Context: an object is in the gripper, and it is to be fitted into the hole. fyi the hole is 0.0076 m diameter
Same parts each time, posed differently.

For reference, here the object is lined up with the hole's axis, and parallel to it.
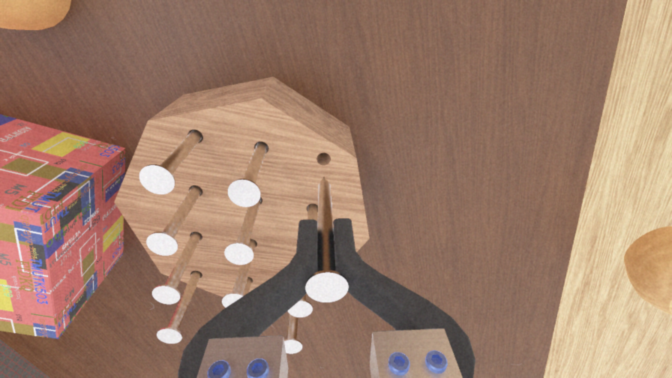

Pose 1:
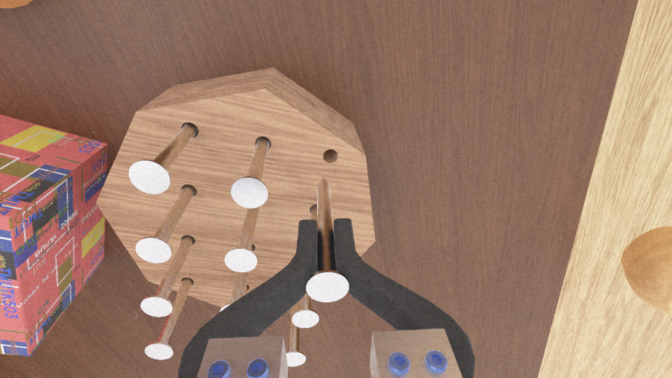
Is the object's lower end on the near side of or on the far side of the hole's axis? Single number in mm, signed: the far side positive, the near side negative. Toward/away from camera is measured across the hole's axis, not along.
6
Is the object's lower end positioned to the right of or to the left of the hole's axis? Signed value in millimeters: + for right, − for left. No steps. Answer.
-5
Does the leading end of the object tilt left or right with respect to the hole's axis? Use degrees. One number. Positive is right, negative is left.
2
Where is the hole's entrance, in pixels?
[330, 156]
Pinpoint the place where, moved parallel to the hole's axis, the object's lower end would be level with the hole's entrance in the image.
[322, 168]

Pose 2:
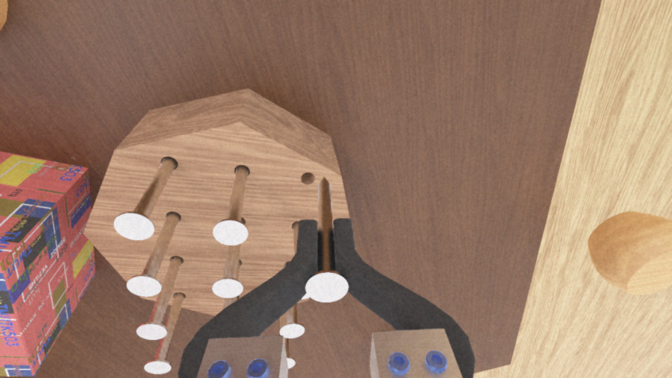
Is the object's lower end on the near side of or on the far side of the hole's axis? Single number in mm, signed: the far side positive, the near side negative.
-6
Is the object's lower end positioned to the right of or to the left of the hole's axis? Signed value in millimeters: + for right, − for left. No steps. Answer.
8
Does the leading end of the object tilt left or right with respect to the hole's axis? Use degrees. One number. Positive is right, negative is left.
5
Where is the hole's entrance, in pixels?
[307, 178]
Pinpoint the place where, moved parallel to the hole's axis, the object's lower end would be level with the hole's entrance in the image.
[321, 165]

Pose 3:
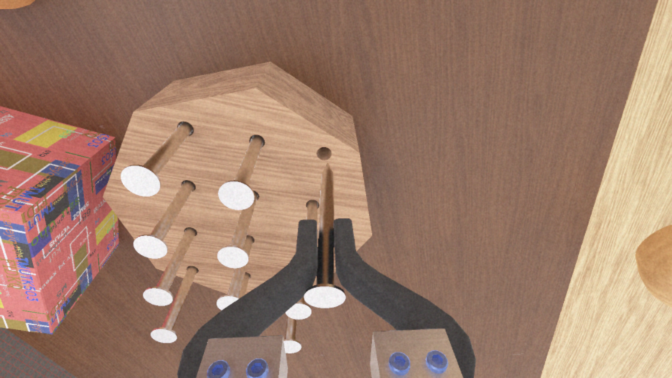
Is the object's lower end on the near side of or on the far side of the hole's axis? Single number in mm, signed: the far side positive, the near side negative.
-1
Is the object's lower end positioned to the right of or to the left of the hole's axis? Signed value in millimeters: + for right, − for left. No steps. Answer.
2
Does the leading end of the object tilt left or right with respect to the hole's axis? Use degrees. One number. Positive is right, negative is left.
1
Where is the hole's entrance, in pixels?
[324, 153]
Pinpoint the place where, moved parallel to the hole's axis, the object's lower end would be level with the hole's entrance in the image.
[327, 152]

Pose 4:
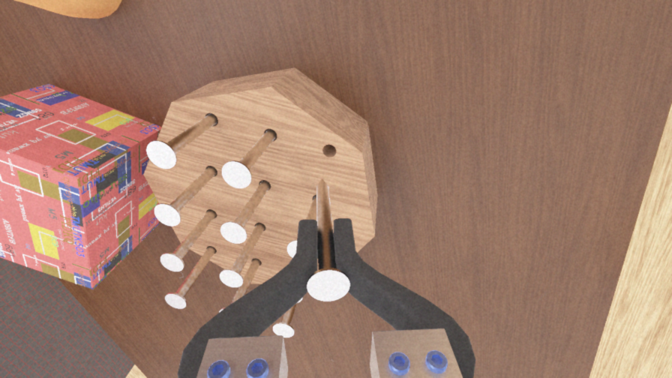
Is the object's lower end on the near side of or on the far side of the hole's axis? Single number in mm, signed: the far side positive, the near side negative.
4
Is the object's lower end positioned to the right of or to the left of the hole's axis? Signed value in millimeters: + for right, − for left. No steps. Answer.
2
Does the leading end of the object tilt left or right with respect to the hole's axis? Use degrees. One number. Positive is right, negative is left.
-11
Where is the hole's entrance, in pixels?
[329, 150]
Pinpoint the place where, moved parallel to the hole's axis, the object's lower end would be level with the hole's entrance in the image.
[329, 158]

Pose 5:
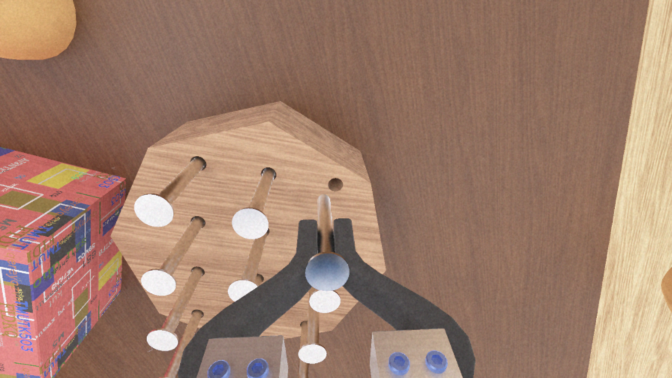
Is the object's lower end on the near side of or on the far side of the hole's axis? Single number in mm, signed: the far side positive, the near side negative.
3
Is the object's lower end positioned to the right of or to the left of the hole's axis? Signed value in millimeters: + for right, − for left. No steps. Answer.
-6
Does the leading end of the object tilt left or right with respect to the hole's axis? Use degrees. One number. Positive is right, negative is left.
-1
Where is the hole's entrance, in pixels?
[335, 184]
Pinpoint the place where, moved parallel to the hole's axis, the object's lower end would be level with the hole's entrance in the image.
[323, 191]

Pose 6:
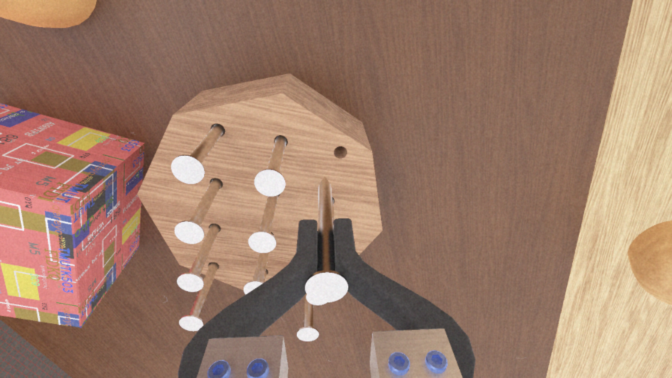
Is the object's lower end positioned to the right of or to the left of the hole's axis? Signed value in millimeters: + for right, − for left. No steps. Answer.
-9
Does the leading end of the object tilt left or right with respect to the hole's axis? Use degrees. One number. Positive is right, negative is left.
0
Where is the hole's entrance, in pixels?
[340, 152]
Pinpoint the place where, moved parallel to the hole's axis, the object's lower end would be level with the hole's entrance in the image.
[324, 153]

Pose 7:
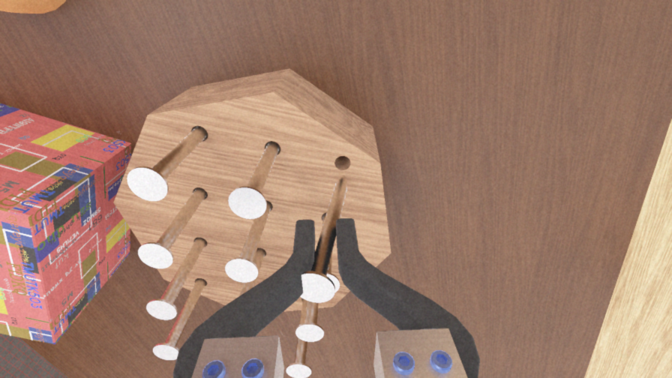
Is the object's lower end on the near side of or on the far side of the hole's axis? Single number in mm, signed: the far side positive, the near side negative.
7
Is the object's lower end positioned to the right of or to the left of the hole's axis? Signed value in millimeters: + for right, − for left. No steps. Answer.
1
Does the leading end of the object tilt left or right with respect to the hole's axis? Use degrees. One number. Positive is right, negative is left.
8
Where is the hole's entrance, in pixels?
[342, 163]
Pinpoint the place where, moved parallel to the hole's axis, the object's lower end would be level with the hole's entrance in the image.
[344, 175]
